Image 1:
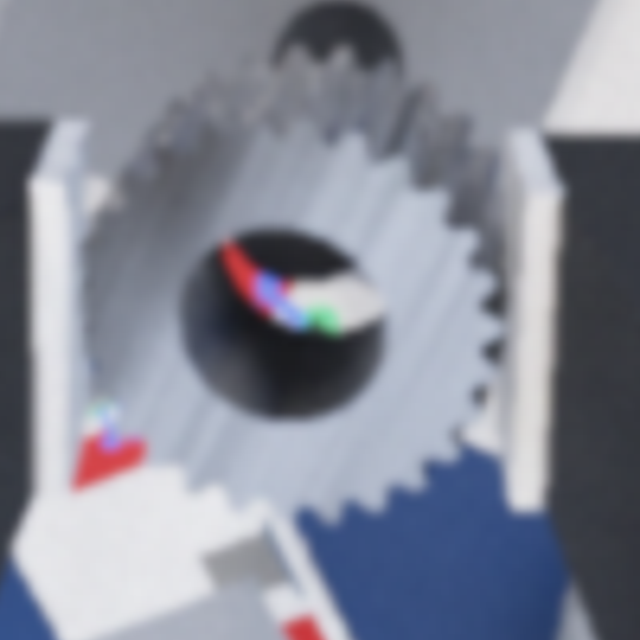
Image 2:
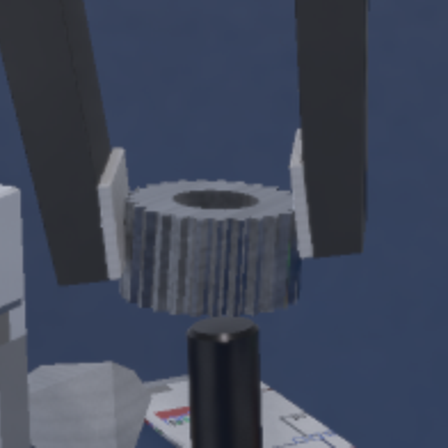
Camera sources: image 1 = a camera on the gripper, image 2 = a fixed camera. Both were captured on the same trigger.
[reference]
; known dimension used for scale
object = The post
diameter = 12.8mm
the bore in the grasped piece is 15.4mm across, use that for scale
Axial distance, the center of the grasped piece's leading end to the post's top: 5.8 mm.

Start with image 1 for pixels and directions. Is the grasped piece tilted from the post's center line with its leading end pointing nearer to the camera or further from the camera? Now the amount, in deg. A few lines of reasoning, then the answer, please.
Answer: Leading end at (320, 239)
10 mm back along its center line: (298, 288)
If it were straight, that would be at (310, 284)
The difference has a component of 7.0 px further from the camera
At about 12.56 px/mm, that's 7.0 / 12.56 = 0.6 mm
Its back end leans asin(0.6 / 10) = 3° that way, so its leading end points nearer to the camera
Answer: 3° nearer
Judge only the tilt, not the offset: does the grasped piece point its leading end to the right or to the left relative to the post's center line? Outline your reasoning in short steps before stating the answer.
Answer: Leading end at (320, 239)
10 mm back along its center line: (298, 288)
If it were straight, that would be at (310, 284)
The difference has a component of 10.3 px to the left
At about 13.44 px/mm, that's 10.3 / 13.44 = 0.8 mm
Its back end leans asin(0.8 / 10) = 5° that way, so its leading end points to the right
Answer: Right
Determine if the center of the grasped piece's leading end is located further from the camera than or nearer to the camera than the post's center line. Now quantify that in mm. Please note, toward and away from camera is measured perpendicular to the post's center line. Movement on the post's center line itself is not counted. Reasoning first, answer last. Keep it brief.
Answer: Image 1: leading end at (320, 239), post at (300, 215)
Image 2: leading end at (210, 294), post at (222, 325)
Let g be the gap along the axis, d the offset away from image 1's camera, and s the offset to the right in image 1
s ≈ 2.0 mm
In image 1 it looks 1.4 mm out along the axis: 0.33 g + 0.94 d - 0.01 s = 1.4
In image 2 it looks 5.5 mm out along the axis: 0.96 g + 0.28 d + 0.08 s = 5.5
Solving: g = 5.7 mm, d = -0.5 mm
Answer: 0.5 mm nearer
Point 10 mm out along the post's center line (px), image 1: (289, 257)
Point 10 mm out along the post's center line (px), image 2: (221, 270)
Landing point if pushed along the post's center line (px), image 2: (211, 325)
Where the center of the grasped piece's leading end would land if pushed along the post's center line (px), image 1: (325, 216)
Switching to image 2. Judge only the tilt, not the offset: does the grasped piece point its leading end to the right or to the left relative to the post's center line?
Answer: Left
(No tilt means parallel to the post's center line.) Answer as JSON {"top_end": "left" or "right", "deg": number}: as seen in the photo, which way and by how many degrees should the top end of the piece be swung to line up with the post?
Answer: {"top_end": "left", "deg": 5}
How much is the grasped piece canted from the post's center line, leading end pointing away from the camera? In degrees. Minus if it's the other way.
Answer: -2
